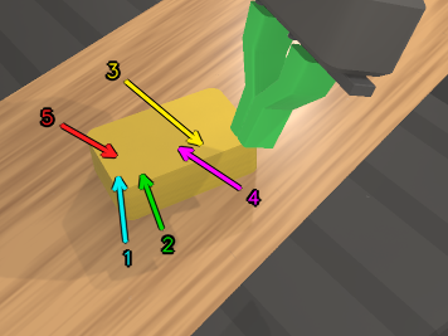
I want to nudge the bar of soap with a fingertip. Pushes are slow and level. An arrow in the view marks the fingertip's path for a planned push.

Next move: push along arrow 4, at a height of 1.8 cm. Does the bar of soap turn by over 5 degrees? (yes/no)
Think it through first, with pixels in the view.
The push goes from [239, 187] to [180, 149].
In the view, it goes mostly left.
The center of mass is at [173, 150]. Projected to the push's height, it's at [172, 144].
The push's line passes through the center of mass.
Pushing left, through the center of mass, slides it with almost no turn.
Answer: no
